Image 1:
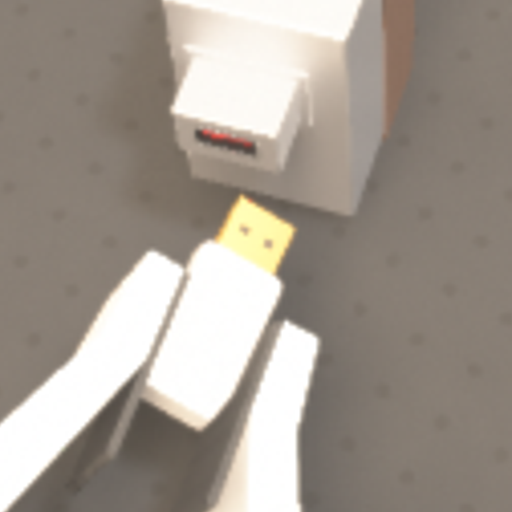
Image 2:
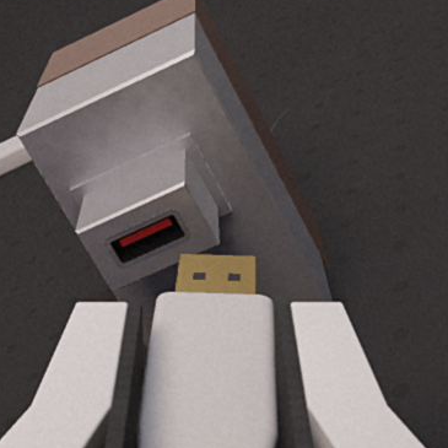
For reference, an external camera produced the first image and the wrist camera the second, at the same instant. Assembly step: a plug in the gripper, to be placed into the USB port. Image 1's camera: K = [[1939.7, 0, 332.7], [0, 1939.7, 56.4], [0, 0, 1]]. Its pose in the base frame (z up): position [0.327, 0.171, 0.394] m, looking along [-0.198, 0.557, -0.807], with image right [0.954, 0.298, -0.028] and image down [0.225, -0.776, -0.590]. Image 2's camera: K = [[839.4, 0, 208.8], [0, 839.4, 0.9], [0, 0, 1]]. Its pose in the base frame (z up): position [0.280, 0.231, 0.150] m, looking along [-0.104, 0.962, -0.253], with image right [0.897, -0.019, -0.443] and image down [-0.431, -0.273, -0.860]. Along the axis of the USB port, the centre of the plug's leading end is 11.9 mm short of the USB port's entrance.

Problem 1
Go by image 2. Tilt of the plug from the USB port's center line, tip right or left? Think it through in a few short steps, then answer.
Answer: Tip at (218, 266)
30 mm back along its center line: (208, 413)
If it were straight, that would be at (225, 406)
The difference has a component of 16.4 px left
At about 8.08 px/mm, that's 16.4 / 8.08 = 2.0 mm
Its back end leans asin(2.0 / 30) = 4° that way, so its tip points right
=> Right

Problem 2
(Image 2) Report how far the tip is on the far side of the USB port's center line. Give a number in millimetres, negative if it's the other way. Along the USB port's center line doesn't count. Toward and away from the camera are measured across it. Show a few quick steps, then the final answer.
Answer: Image 2: tip at (218, 266), USB port at (147, 239)
Image 1: tip at (264, 216), USB port at (226, 142)
Let g be the gap along the axis, d the offset away from image 2's camera, and s the offset to the right in image 2
s ≈ 11.7 mm
In image 2 it looks 3.3 mm out along the axis: 0.53 g + 0.85 d - 0.06 s = 3.3
In image 1 it looks 10.1 mm out along the axis: 0.86 g + 0.49 d + 0.1 s = 10.1
Solving: g = 11.9 mm, d = -2.7 mm
=> -2.7

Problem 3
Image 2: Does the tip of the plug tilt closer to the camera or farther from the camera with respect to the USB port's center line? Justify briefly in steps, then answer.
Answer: If it were straight, the plug would be seen about 33° from end-on
It's seen about 35° from end-on
Its back end leans 35 - 33 = 2° farther from the camera, so its tip points closer to the camera
=> Closer

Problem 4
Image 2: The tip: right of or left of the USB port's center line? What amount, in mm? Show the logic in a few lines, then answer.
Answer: Tip at (218, 266), USB port at (147, 239)
Gap along the axis ≈ 11.9 mm
Pushed straight in, it lands at (216, 226)
Its miss has a component of 68.2 px right
Scale that way ≈ 5.83 px/mm
Offset = 68.2 / 5.83 = 11.7 mm
=> 11.7 mm right

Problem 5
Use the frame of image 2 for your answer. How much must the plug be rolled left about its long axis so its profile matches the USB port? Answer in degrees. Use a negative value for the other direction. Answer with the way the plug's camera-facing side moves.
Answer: 26

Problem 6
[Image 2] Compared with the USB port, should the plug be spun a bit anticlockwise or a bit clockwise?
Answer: anticlockwise
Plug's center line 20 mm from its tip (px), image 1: (221, 303)
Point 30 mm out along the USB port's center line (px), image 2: (136, 358)
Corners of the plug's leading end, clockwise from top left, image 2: (180, 253), (256, 255), (256, 279), (180, 277)
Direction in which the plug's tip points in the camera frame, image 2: [0.05, -0.31, 0.95]
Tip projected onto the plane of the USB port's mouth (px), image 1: (283, 165)
